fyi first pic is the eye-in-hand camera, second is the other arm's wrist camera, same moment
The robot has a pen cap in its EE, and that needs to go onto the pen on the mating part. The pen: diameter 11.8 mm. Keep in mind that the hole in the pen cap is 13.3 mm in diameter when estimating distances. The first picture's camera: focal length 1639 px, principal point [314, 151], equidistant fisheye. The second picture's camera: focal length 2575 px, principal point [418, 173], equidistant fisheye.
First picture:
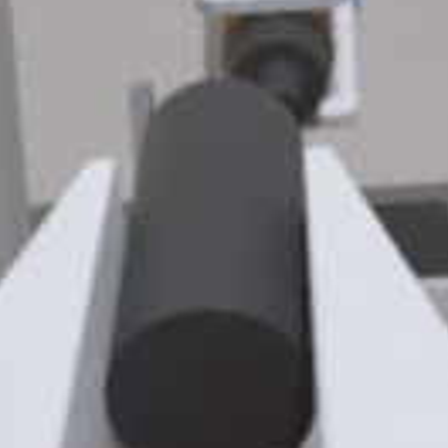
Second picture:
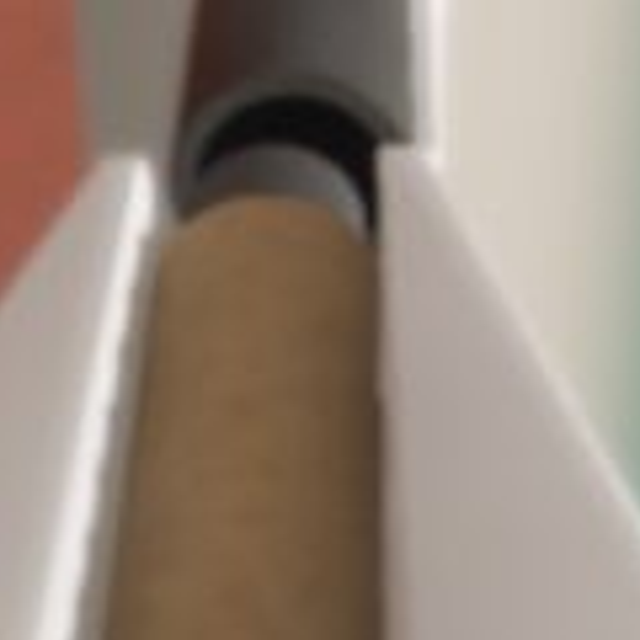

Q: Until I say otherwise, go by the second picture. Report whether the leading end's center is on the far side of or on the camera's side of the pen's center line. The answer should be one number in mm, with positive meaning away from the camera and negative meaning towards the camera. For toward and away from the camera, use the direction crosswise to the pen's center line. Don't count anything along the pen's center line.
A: 6
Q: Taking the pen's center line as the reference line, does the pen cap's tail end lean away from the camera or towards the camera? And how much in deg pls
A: 0 deg
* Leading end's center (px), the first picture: [222, 152]
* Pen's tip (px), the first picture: [280, 106]
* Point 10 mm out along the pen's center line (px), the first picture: [281, 145]
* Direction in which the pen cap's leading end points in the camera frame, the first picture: [-0.03, -0.43, 0.90]
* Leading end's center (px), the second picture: [292, 183]
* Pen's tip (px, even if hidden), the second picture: [276, 183]
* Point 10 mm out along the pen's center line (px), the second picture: [281, 113]
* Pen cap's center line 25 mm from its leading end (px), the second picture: [300, 32]
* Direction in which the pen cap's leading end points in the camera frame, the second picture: [0.02, 0.45, -0.89]
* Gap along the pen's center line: 12 mm
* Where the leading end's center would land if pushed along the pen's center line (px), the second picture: [288, 267]
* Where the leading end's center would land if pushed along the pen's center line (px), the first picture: [224, 105]
